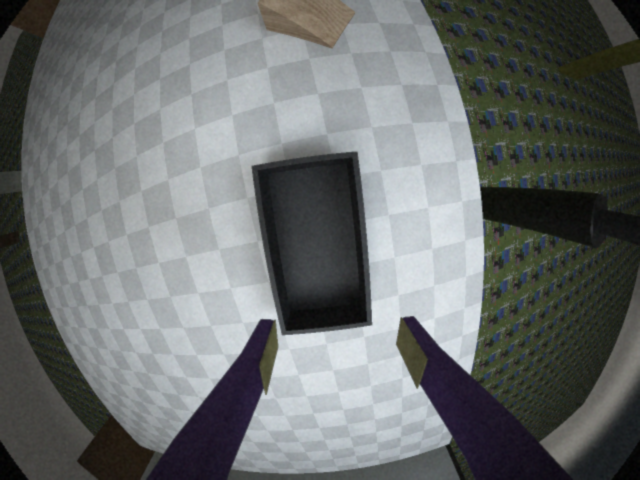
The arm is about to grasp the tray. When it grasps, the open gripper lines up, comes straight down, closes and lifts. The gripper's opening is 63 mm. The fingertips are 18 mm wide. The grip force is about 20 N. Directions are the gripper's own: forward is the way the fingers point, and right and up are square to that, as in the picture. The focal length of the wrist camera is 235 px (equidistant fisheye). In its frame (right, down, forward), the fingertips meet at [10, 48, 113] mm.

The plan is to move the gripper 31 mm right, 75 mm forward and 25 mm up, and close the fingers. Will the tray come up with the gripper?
Yes.

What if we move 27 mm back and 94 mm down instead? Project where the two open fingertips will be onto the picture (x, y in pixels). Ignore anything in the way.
[286, 461] and [381, 458]

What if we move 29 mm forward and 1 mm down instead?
[284, 308] and [384, 307]
